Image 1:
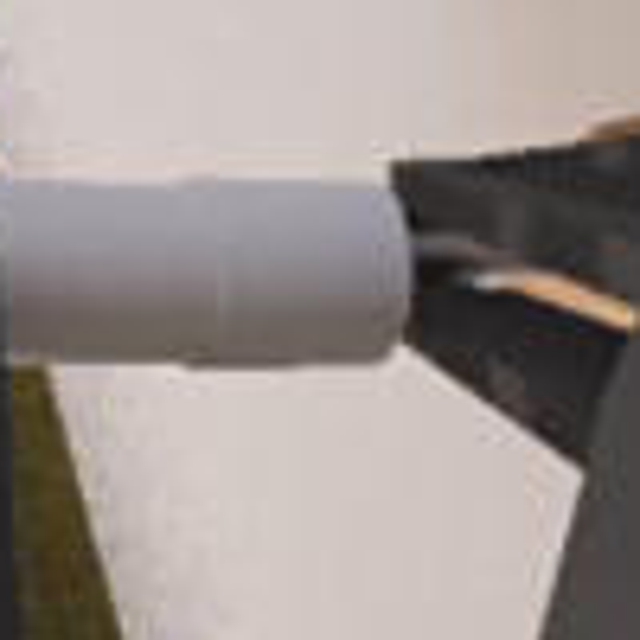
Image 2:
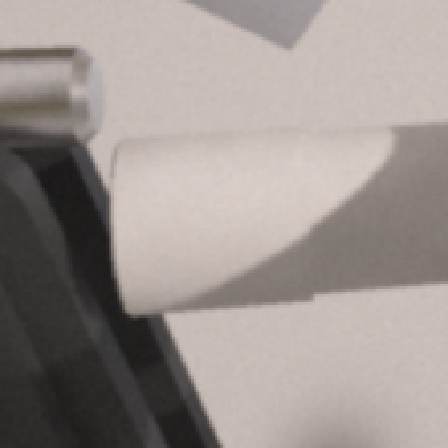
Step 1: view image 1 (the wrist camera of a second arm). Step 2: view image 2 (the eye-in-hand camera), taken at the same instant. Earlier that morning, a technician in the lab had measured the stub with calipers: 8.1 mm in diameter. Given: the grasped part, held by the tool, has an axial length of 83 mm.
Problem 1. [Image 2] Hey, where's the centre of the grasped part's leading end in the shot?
[126, 226]
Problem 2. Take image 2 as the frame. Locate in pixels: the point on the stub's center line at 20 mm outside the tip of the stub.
[344, 87]
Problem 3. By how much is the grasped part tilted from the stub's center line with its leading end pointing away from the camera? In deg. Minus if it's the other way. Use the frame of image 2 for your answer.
-2
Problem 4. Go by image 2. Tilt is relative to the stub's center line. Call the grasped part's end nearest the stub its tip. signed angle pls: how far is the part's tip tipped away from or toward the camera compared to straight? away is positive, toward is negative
-2°
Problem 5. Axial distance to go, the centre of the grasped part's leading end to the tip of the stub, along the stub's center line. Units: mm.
1 mm
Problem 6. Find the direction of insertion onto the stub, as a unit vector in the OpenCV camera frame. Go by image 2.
[-1.00, 0.03, -0.04]
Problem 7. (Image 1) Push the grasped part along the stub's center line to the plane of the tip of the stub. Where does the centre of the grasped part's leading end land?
[378, 274]
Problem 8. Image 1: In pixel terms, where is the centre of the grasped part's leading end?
[372, 274]
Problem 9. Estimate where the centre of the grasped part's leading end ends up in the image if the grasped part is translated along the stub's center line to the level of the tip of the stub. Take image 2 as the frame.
[119, 227]
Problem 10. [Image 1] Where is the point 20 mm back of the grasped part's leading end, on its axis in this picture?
[141, 273]
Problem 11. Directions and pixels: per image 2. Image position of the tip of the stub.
[96, 95]
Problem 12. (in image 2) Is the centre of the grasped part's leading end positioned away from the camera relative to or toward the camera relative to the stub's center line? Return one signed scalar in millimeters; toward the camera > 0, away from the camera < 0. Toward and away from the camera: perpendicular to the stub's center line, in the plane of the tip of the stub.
-7
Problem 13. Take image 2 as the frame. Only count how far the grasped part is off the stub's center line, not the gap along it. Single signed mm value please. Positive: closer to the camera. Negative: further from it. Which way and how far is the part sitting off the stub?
-7
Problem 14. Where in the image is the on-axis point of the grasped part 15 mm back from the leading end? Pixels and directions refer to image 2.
[298, 213]
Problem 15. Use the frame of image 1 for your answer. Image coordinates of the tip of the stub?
[315, 245]
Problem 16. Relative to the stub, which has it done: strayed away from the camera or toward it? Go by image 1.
toward
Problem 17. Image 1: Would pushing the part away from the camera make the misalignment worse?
No
